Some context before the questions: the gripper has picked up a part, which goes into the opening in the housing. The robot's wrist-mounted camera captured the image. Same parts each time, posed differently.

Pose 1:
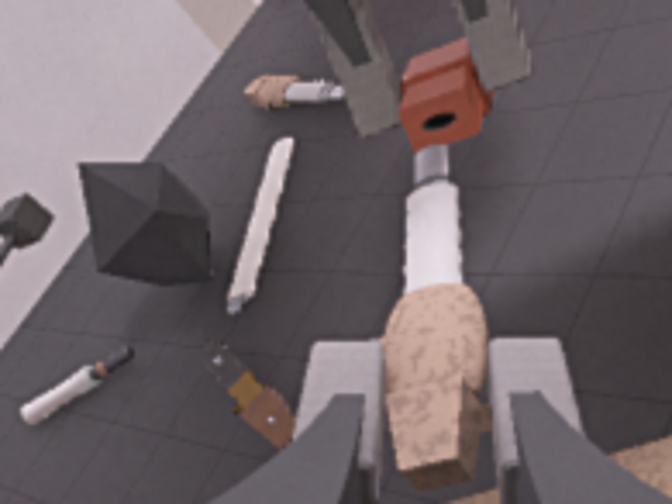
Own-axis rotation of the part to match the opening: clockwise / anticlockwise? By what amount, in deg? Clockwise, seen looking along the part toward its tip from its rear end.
Anticlockwise, 0.2°
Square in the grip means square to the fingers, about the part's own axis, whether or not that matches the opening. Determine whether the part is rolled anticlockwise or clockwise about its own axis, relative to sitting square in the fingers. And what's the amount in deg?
Anticlockwise, 21.8°
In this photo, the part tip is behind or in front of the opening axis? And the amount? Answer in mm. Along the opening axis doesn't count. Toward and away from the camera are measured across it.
Behind, 1.1 mm
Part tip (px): x=431, y=151

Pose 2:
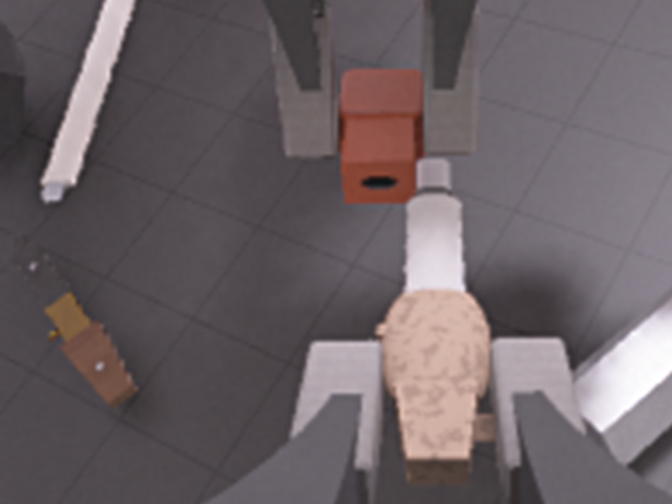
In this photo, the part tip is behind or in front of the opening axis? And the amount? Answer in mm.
In front, 4.3 mm
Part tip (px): x=432, y=162

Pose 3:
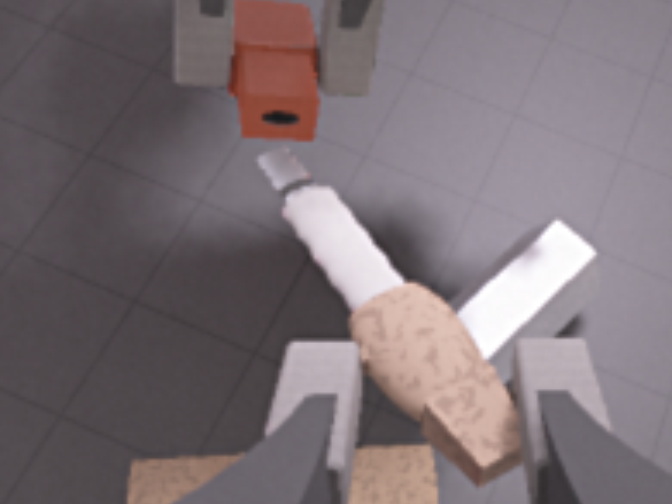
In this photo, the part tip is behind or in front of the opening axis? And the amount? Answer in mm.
In front, 2.7 mm
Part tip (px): x=272, y=154

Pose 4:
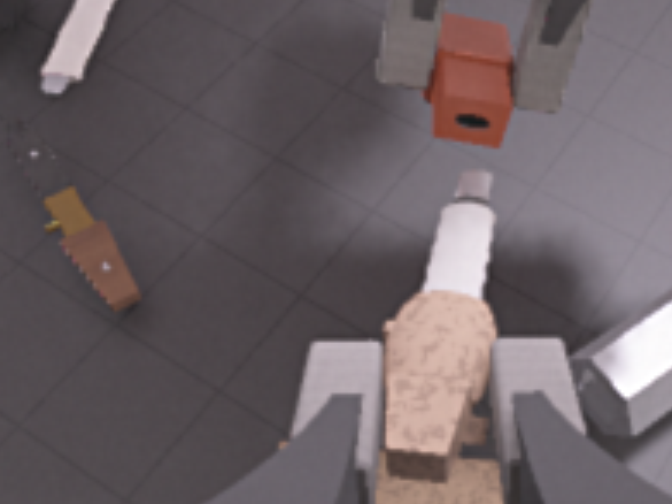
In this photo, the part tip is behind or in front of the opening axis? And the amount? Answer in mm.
Behind, 3.3 mm
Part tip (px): x=476, y=174

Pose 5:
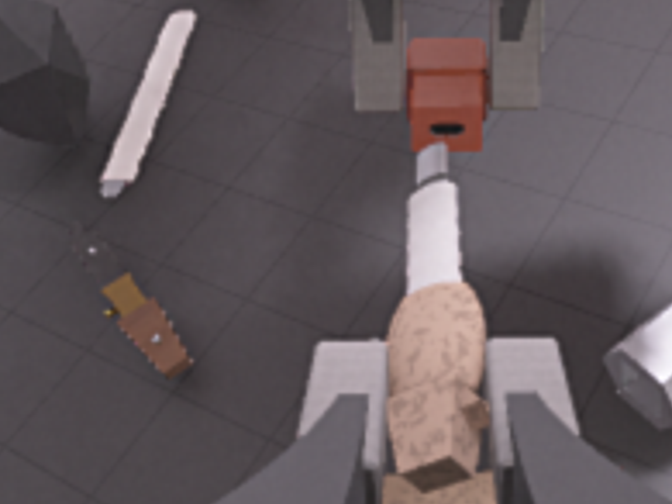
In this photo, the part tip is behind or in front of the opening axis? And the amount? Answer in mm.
In front, 1.9 mm
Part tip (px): x=431, y=151

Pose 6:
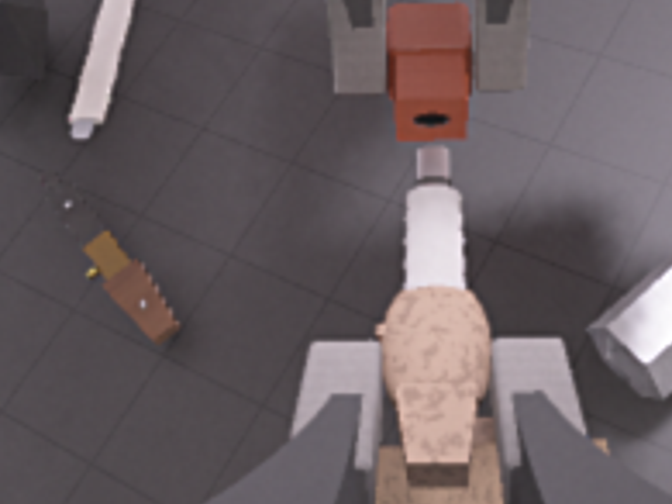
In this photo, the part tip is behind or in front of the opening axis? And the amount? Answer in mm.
0.0 mm
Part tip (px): x=432, y=151

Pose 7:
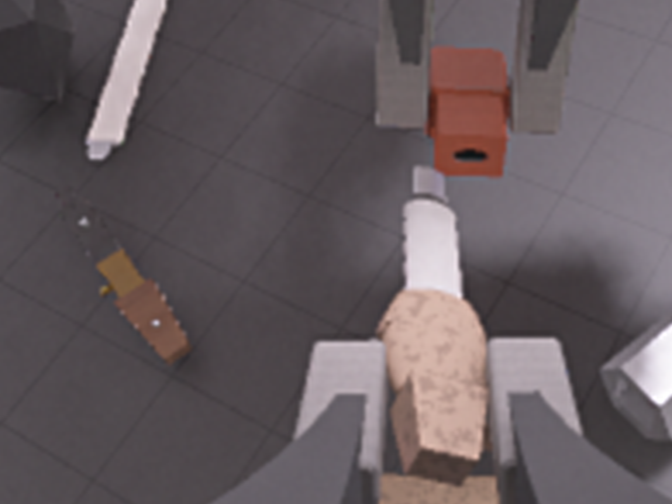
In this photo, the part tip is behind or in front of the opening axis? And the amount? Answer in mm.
In front, 3.5 mm
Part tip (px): x=428, y=172

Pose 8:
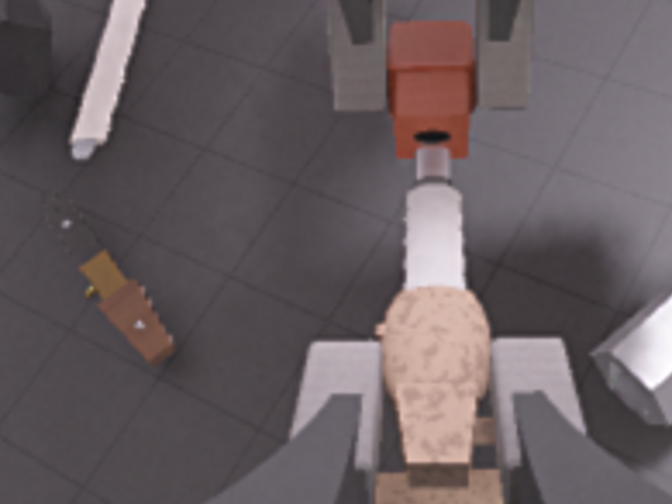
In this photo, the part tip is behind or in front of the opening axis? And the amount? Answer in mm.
0.0 mm
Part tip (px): x=432, y=151
